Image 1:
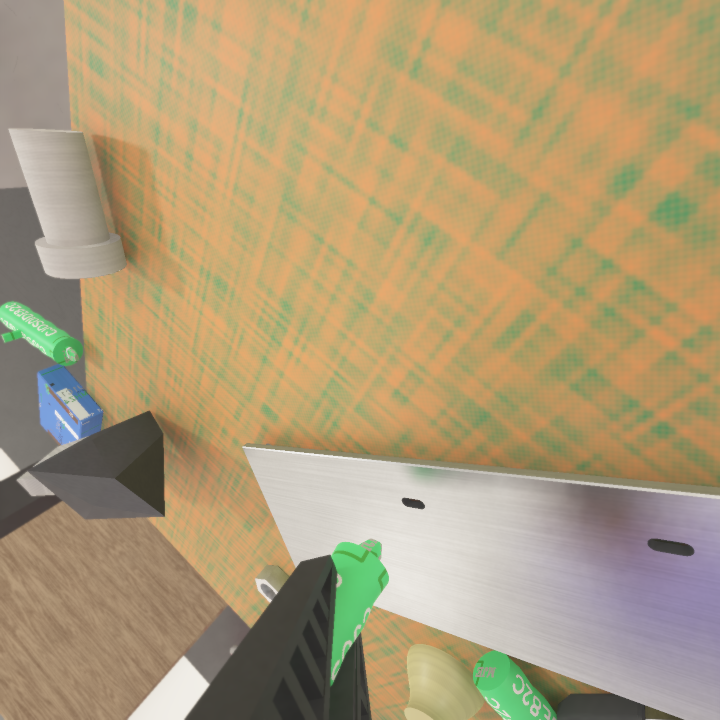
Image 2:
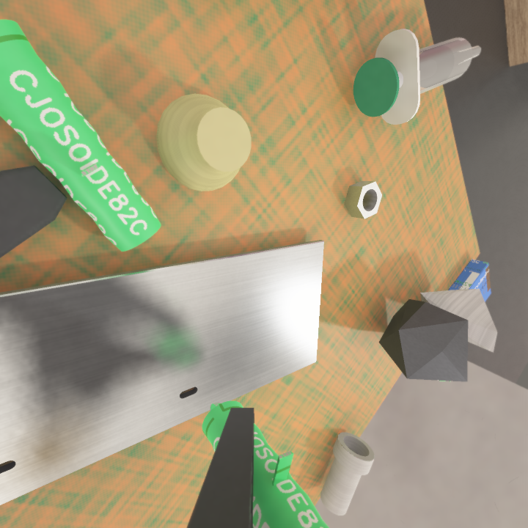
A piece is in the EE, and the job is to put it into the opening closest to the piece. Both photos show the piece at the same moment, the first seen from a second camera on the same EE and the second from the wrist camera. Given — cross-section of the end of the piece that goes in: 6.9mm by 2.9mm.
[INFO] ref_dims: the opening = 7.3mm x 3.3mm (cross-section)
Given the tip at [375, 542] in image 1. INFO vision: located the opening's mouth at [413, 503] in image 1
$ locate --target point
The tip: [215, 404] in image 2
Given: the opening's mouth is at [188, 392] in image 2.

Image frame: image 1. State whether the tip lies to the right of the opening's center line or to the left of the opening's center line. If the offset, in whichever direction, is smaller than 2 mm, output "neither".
left
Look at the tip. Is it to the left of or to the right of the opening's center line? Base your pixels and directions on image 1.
left
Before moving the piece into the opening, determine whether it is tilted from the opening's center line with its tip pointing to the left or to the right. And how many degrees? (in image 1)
0°
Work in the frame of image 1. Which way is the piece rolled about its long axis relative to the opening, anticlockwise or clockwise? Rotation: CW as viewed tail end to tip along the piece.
clockwise
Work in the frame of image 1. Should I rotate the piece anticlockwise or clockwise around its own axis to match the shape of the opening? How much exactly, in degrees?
anticlockwise, 13°
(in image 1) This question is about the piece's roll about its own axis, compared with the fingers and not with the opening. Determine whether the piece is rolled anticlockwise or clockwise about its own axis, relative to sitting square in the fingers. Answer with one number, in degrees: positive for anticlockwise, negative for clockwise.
-13
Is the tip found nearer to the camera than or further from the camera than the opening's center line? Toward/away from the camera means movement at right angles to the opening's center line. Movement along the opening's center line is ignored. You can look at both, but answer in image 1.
further
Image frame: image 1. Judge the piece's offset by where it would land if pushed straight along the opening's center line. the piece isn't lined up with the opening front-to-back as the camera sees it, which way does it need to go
forward, toward the camera
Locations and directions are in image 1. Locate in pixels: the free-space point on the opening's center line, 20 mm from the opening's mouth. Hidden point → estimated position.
[379, 559]
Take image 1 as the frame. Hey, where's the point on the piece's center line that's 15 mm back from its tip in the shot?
[344, 590]
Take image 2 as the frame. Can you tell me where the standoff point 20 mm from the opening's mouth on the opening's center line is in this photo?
[208, 429]
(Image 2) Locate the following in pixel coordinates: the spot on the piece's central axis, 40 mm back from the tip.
[278, 508]
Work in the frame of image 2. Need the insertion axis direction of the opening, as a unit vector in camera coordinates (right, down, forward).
[-0.54, -0.26, 0.80]
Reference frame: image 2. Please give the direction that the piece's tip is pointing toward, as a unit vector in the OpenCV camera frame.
[-0.54, -0.26, 0.80]
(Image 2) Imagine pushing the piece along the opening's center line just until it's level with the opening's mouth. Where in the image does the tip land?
[201, 382]
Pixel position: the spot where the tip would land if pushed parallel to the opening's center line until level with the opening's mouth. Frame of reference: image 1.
[398, 506]
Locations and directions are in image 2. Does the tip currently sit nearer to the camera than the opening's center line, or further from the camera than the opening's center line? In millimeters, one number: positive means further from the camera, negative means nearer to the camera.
0
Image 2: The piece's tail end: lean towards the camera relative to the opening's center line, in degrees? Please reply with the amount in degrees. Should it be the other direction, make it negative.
0
